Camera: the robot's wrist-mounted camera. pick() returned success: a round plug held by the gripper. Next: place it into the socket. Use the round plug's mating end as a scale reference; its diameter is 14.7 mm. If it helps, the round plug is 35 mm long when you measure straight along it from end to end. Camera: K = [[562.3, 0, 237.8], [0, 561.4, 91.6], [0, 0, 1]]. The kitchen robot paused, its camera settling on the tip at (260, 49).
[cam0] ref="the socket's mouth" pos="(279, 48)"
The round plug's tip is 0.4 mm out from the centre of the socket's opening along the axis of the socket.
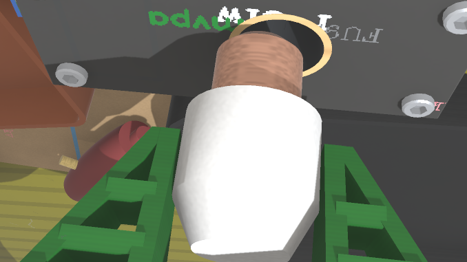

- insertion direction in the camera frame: [0.10, -0.82, 0.56]

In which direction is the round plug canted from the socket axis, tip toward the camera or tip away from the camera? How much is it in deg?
toward, 3°

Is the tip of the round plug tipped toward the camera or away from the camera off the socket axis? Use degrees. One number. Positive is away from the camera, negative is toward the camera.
-3
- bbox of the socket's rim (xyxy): [235, 19, 324, 74]
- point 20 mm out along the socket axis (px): (272, 151)
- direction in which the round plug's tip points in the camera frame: [0.10, -0.85, 0.51]

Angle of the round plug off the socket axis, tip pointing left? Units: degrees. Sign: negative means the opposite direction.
0
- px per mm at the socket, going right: 5.8
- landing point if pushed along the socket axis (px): (261, 47)
